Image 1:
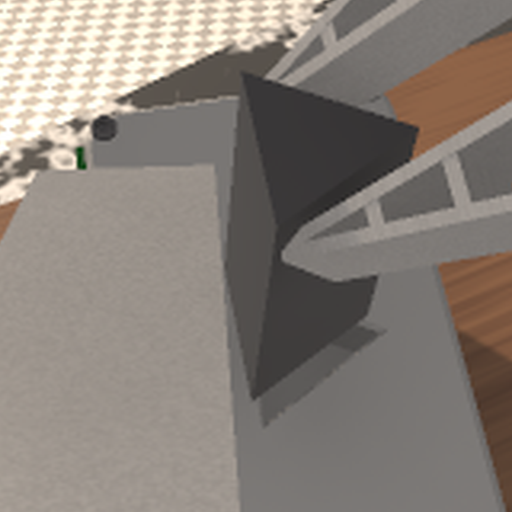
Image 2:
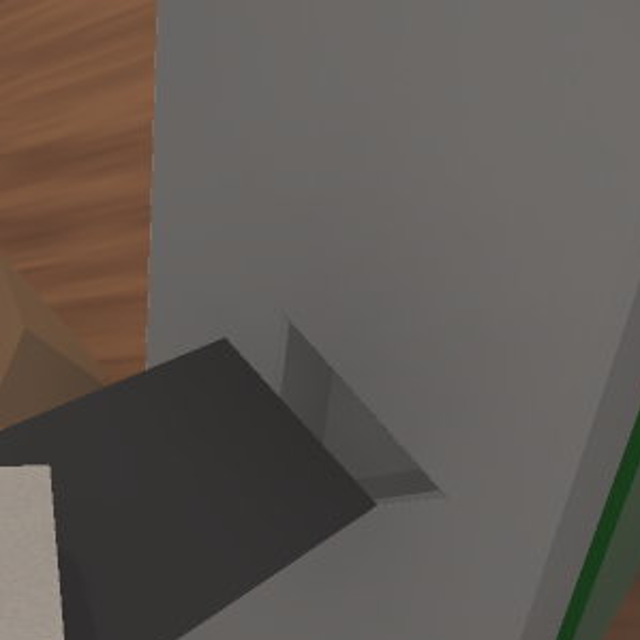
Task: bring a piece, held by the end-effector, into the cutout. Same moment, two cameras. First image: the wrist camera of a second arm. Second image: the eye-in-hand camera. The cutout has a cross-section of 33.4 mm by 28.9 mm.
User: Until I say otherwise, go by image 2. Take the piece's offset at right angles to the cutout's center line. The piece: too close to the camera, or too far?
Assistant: Too far
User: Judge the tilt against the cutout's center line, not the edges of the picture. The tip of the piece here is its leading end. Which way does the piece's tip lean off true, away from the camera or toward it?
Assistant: Away
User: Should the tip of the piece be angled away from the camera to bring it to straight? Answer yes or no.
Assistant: no
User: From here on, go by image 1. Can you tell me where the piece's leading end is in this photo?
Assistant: (281, 327)
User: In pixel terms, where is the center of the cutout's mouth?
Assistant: (294, 344)
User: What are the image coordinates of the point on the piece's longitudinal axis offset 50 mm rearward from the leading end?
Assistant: (303, 196)
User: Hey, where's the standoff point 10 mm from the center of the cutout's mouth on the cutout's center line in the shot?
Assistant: (296, 324)
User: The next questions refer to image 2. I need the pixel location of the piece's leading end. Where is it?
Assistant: (265, 461)
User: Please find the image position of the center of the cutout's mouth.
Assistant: (323, 447)
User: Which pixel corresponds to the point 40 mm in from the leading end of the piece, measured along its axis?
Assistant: (80, 563)
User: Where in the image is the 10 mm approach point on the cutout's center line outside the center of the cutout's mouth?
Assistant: (282, 469)
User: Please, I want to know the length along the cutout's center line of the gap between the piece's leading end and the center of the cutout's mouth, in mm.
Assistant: 10 mm
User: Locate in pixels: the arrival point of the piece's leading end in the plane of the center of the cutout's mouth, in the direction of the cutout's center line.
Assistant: (305, 439)
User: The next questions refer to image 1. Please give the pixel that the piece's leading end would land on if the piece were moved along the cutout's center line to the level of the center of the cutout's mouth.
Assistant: (279, 346)
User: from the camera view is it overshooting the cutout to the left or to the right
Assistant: to the left
